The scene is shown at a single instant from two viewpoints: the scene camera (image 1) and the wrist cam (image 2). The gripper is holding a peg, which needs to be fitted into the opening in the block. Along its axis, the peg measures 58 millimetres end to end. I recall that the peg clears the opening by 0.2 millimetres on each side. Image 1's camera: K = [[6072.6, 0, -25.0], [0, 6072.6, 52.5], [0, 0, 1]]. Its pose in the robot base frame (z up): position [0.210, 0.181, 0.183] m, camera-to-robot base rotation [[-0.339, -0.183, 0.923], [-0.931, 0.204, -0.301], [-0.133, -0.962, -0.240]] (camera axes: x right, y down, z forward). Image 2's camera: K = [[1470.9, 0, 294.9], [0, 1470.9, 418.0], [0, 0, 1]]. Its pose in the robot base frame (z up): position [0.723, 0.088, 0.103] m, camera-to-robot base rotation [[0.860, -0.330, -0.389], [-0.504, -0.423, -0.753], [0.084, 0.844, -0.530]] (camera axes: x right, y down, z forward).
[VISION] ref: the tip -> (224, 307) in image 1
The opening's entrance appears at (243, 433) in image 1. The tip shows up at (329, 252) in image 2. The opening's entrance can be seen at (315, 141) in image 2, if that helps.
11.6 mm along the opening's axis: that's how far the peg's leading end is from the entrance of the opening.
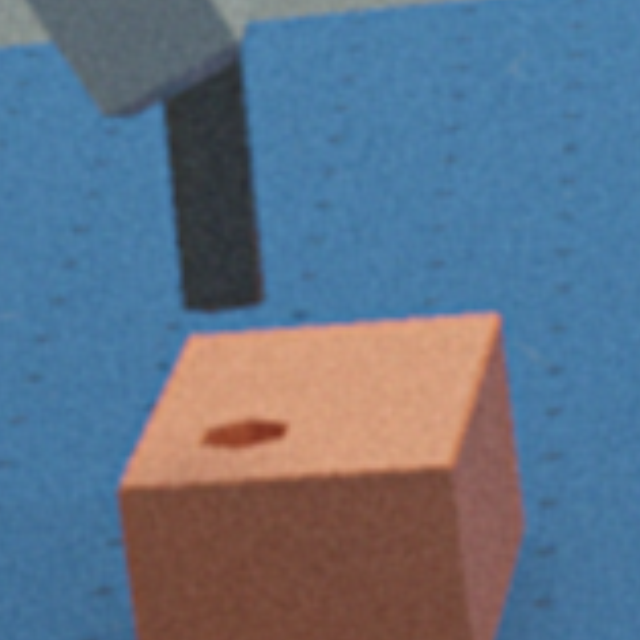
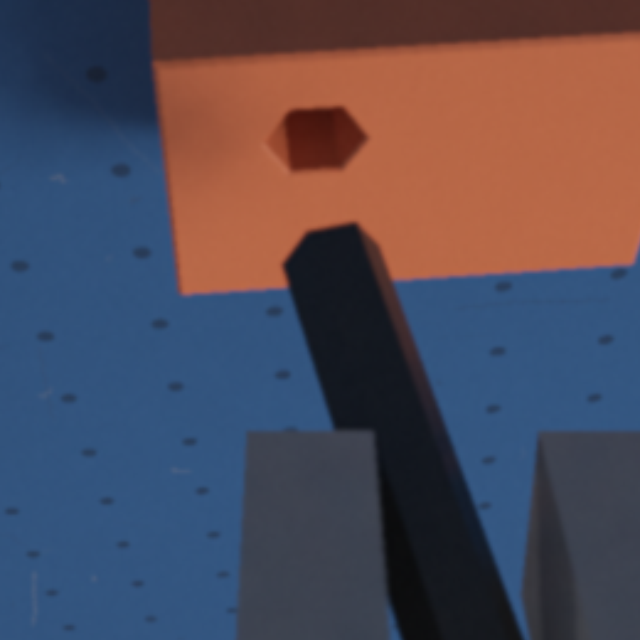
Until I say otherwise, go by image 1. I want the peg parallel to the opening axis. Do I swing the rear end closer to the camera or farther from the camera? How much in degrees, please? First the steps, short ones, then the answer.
If it were straight, the peg would be seen about 73° from end-on
It's seen about 83° from end-on
Its rear end leans 83 - 73 = 10° farther from the camera, so its tip points closer to the camera
Answer: Closer, 10°
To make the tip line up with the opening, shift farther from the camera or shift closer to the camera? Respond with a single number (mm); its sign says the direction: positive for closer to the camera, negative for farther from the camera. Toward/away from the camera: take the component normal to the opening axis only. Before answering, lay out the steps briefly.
Image 1: tip at (224, 307), opening at (243, 433)
Image 2: tip at (329, 252), opening at (315, 141)
Let g be the gap along the axis, d the offset away from image 1's camera, and s the offset to the right in image 1
s ≈ -0.2 mm
In image 1 it looks 11.1 mm out along the axis: 0.95 g + 0.31 d = 11.1
In image 2 it looks 0.0 mm across the axis (right is positive): 1.0 d + 0.08 s = 0.0
Solving: g = 11.7 mm, d = 0.0 mm
Answer: 0.0
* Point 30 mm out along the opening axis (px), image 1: (201, 104)
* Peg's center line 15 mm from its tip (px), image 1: (207, 136)
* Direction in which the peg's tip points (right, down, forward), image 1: [0.10, 0.99, 0.08]
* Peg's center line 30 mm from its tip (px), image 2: (447, 595)
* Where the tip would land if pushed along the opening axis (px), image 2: (315, 139)
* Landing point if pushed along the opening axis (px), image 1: (241, 434)
